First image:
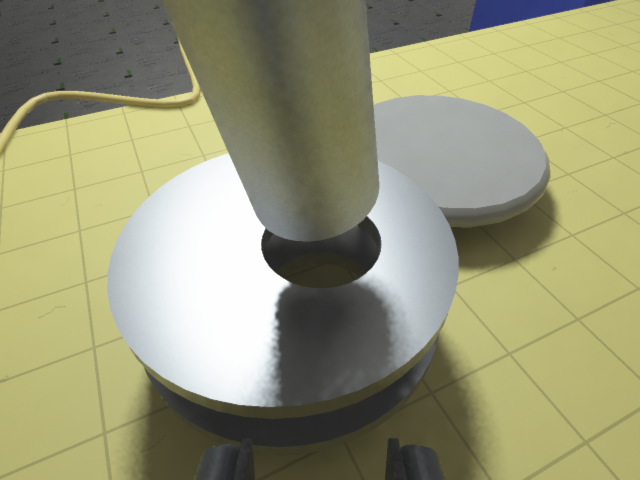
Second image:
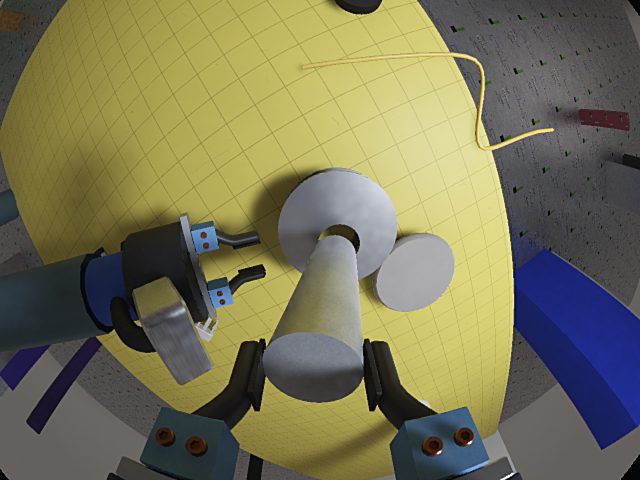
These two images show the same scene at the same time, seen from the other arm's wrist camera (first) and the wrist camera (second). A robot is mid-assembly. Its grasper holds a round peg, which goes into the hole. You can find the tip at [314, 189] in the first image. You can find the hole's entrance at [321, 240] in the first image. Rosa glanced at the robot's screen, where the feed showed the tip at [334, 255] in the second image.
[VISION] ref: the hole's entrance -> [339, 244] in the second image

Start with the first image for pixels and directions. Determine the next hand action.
Tilt the round peg's rear end 9 degrees right and 7 degrees away from the camera, pivoting on its tip. Move the round peg 1.4 mm right and 5.3 mm away from the camera. Then slide it straight in.

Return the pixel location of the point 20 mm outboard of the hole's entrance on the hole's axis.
[320, 184]

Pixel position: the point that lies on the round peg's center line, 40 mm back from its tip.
[273, 22]

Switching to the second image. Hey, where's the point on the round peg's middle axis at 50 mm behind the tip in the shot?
[329, 285]

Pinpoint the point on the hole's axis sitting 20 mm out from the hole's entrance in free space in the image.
[341, 255]

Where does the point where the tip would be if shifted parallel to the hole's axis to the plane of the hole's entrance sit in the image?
[332, 243]

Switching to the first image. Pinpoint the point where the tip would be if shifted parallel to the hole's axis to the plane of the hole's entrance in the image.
[316, 254]

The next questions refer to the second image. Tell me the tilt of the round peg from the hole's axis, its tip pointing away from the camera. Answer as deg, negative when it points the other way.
10

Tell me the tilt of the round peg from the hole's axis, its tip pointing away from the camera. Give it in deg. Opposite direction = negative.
10

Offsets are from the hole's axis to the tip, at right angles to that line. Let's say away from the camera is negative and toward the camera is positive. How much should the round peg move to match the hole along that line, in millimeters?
-2.1 mm

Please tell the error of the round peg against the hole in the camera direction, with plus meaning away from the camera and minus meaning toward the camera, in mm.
-2.1 mm
